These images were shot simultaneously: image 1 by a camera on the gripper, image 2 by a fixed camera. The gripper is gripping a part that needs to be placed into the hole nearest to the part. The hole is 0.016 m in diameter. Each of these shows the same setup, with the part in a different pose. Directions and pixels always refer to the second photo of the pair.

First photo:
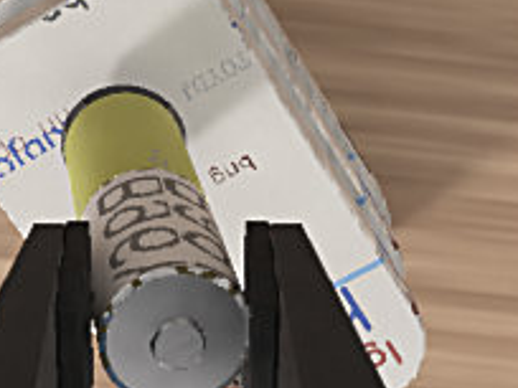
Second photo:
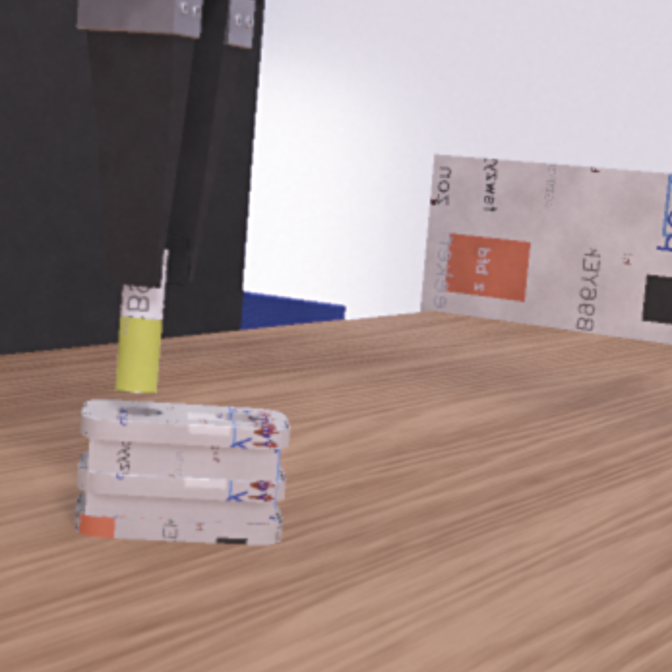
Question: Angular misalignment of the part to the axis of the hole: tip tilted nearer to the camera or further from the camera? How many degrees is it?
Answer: nearer, 8°
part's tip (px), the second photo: [135, 392]
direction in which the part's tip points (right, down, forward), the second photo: [-0.08, 1.00, 0.00]

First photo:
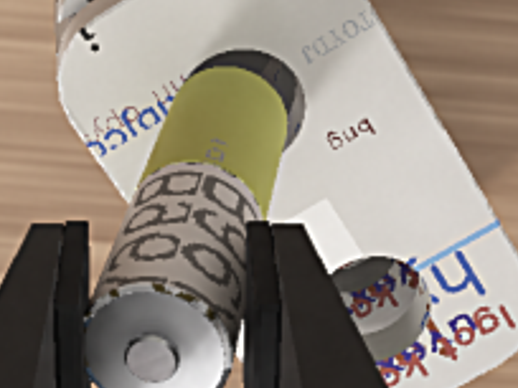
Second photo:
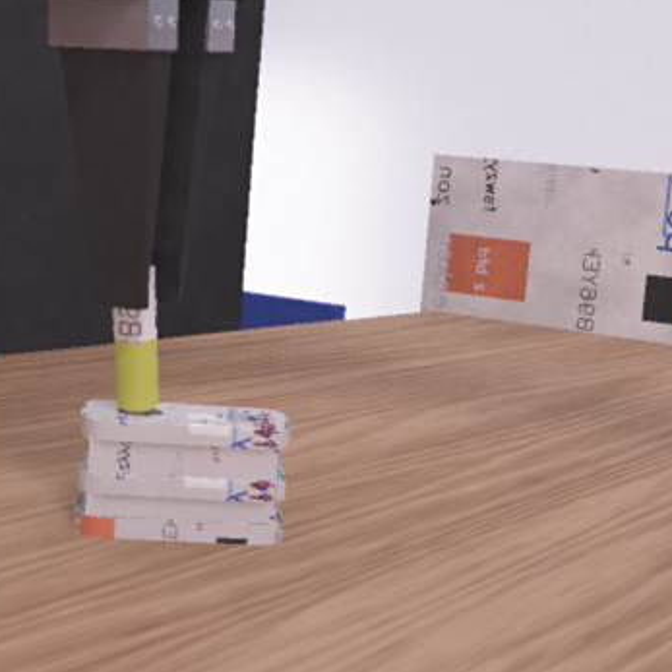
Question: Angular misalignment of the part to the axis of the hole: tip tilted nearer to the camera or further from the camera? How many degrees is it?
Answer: further, 13°
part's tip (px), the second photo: [137, 404]
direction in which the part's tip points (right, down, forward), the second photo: [-0.01, 0.93, 0.37]
